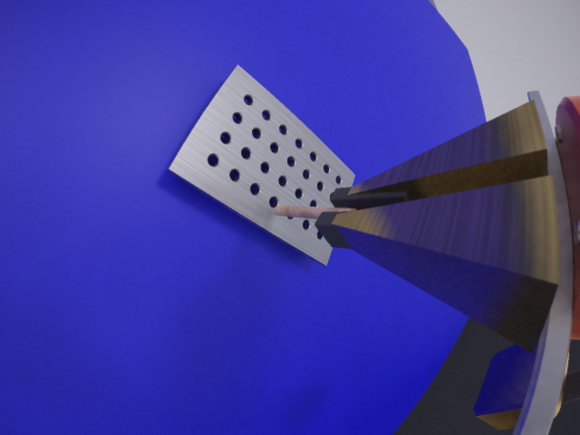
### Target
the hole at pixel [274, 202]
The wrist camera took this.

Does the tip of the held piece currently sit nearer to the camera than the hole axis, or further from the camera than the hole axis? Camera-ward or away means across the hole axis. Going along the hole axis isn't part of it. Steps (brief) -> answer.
Tip at [278, 210], hole at [274, 202]
Gap along the axis ≈ 5.5 mm
Pushed straight in, it lands at [272, 211]
Its miss has a component of 2.6 px nearer to the camera
Scale that way ≈ 1.49 px/mm
Offset = 2.6 / 1.49 = 1.7 mm
So: Nearer
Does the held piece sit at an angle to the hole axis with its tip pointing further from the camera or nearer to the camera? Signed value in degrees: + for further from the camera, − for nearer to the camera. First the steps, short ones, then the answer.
If it were straight, the held piece would be seen about 38° from end-on
It's seen about 32° from end-on
Its back end leans 38 - 32 = 6° nearer to the camera, so its tip points further from the camera
So: +6
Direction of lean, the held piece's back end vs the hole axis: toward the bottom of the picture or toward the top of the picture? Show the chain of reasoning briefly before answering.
Tip at [278, 210]
30 mm back along its center line: [315, 213]
If it were straight, that would be at [321, 208]
The difference has a component of 4.2 px toward the bottom of the picture
At about 2.31 px/mm, that's 4.2 / 2.31 = 1.8 mm
Its back end leans asin(1.8 / 30) = 3° that way, so its tip points toward the top of the picture
So: Down
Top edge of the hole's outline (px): [273, 197]
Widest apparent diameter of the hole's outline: 10 px
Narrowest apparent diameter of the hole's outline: 8 px
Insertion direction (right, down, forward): [-0.65, 0.02, 0.76]
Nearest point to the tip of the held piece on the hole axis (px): [280, 201]
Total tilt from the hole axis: 7 degrees
